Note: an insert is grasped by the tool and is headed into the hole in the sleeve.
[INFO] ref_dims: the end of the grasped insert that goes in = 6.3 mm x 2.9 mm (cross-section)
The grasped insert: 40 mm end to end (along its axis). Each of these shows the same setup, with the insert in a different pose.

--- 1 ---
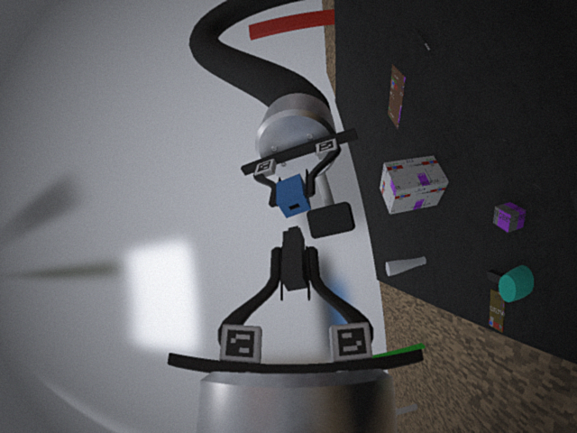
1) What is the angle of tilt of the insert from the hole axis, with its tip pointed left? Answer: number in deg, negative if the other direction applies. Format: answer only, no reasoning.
-2.6
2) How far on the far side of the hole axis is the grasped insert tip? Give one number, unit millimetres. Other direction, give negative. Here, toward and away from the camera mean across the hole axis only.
-2.9
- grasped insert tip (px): x=293, y=228
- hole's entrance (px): x=294, y=206
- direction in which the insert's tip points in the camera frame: [0.00, -0.63, 0.78]

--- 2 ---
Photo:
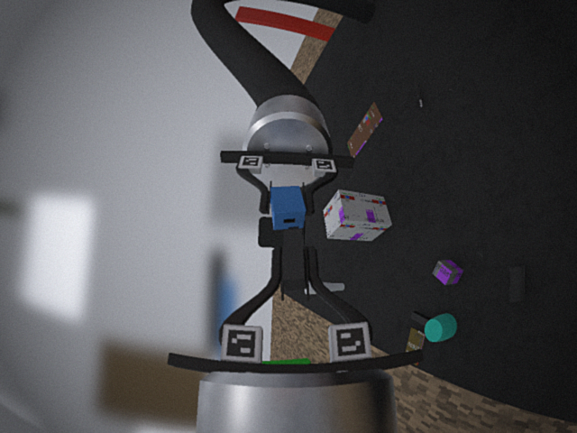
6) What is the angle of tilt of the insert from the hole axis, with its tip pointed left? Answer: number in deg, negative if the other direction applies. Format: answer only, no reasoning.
-6.8
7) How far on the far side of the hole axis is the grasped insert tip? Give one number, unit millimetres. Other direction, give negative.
0.4
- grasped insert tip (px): x=293, y=228
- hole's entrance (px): x=289, y=220
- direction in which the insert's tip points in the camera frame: [0.00, -0.63, 0.78]

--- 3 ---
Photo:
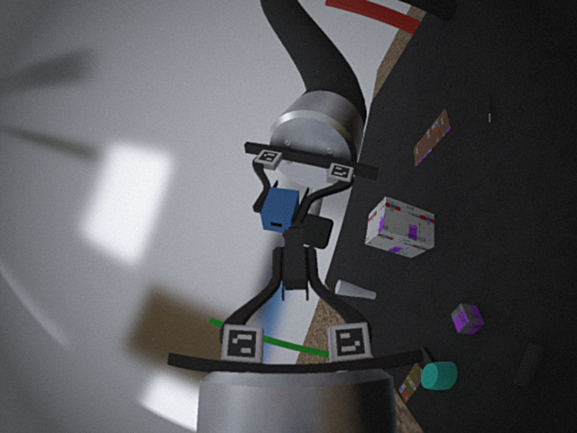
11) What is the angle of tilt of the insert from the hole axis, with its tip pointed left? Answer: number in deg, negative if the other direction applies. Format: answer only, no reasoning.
10.2
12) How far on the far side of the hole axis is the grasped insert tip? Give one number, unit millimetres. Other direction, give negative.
-3.1
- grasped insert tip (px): x=293, y=228
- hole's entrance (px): x=276, y=224
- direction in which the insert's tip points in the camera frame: [0.00, -0.63, 0.78]

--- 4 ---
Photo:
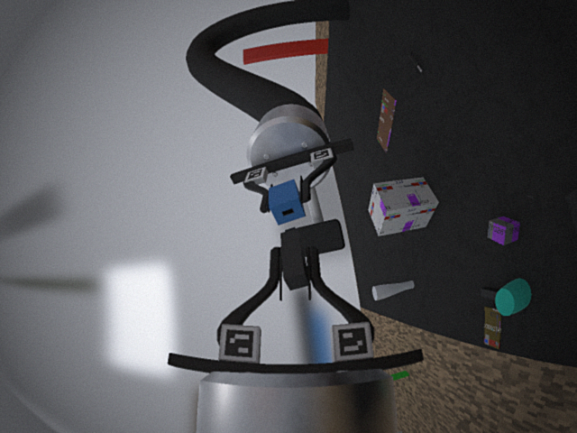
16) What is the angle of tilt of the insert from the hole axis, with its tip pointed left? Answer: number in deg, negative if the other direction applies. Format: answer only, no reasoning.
-0.9
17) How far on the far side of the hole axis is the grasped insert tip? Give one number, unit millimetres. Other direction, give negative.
5.0
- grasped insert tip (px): x=290, y=230
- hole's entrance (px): x=287, y=212
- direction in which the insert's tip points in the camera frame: [-0.07, -0.57, 0.82]

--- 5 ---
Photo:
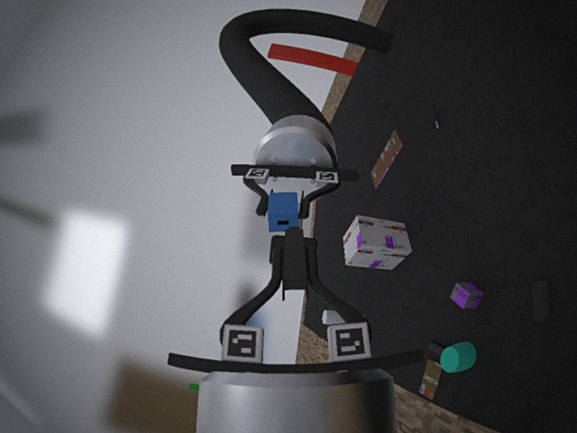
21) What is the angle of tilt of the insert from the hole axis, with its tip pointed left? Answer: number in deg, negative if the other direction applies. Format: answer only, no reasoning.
-0.5
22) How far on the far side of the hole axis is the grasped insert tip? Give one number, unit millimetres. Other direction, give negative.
-1.6
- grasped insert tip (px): x=293, y=228
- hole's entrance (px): x=283, y=222
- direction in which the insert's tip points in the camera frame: [0.00, -0.63, 0.78]

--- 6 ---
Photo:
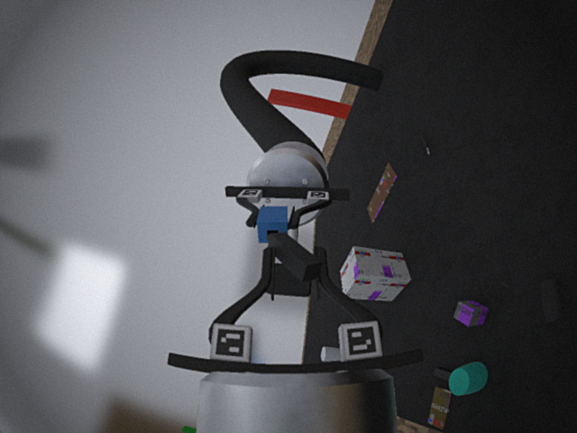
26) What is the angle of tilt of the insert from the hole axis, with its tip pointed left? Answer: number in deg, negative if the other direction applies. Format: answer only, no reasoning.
31.7
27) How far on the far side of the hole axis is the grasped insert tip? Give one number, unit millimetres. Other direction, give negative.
-1.2
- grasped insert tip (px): x=271, y=236
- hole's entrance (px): x=272, y=232
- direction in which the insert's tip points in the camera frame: [-0.54, -0.37, 0.76]

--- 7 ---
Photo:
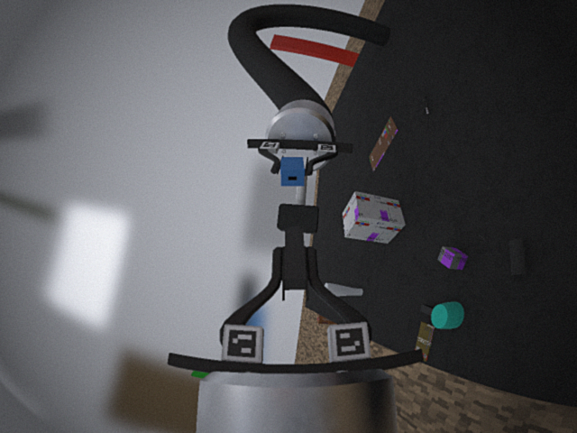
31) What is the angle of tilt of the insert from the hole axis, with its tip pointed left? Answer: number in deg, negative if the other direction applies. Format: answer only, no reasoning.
0.0
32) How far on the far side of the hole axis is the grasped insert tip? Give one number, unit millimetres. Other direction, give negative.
0.0
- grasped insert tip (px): x=293, y=228
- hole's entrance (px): x=292, y=178
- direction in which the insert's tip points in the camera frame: [0.00, -0.63, 0.78]

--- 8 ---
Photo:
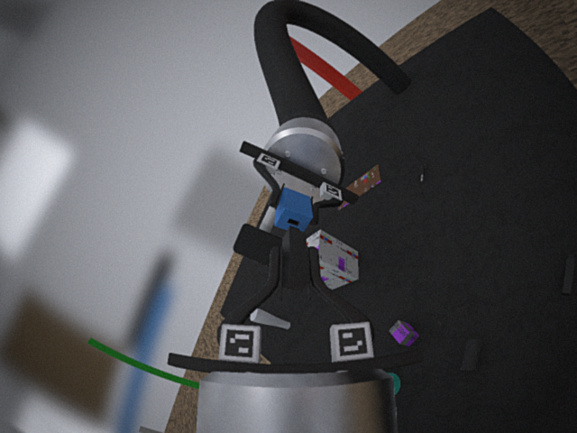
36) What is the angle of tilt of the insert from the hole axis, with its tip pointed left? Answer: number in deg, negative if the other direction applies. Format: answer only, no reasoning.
0.2
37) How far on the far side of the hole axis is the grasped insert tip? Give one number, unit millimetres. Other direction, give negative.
0.0
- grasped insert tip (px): x=293, y=228
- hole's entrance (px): x=293, y=222
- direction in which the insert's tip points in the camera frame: [-0.01, -0.62, 0.79]
